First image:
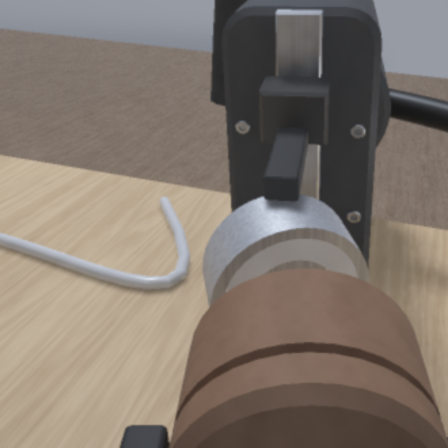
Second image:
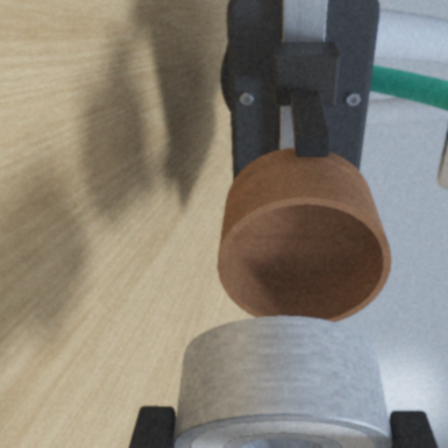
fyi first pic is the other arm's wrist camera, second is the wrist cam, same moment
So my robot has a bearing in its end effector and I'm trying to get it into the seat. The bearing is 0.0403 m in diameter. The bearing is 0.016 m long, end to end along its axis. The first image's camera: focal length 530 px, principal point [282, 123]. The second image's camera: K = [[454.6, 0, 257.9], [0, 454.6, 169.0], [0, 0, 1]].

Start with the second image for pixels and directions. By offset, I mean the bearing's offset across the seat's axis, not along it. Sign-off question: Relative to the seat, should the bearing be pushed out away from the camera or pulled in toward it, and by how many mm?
In toward the camera, 1.4 mm
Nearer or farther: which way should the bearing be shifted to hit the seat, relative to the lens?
Nearer
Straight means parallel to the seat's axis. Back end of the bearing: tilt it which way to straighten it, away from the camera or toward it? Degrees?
Toward the camera, 14°
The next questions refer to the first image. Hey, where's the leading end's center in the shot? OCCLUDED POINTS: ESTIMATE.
[292, 297]
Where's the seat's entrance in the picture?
[303, 361]
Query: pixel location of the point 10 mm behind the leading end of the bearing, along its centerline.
[282, 272]
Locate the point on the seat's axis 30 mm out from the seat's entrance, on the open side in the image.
[299, 264]
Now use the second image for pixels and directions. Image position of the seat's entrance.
[303, 268]
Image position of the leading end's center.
[279, 361]
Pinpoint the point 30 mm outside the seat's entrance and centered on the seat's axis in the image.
[313, 374]
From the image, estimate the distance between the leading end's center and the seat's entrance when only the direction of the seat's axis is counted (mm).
25.8
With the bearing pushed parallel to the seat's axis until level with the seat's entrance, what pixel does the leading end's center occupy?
[277, 273]
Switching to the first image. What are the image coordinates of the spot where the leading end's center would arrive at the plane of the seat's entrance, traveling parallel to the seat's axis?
[294, 386]
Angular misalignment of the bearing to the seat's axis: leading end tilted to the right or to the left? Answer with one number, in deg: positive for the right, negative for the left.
14
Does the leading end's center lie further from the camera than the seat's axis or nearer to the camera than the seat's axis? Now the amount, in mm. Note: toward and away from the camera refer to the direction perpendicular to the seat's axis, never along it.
6.5 mm further
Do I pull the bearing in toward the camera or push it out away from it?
Pull it in toward the camera, 6.5 mm.
